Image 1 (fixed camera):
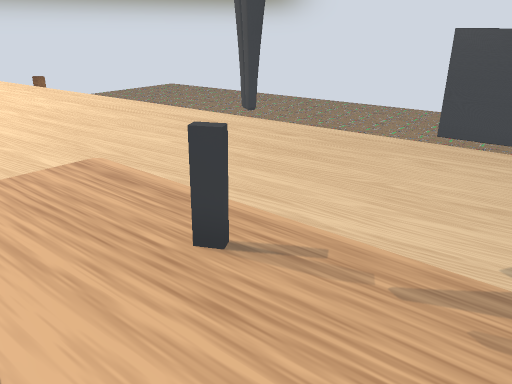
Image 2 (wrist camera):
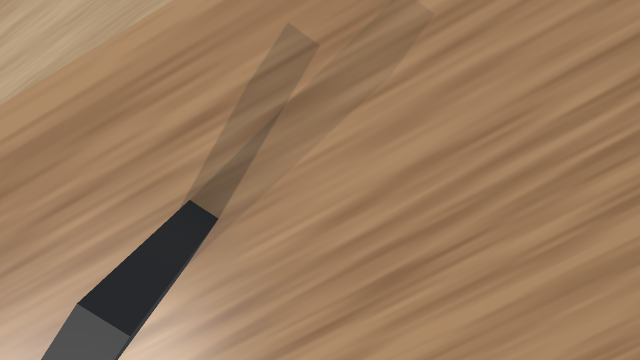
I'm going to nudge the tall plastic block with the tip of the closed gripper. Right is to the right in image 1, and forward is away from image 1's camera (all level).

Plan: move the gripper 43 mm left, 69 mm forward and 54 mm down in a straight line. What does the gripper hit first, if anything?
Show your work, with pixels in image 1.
Path of the gripper's tip: (248, 108) to (192, 163)
Height above the table: 110 mm to 55 mm
After 43 mm, a finger hits the tall plastic block at (219, 127).
Answer: The tall plastic block
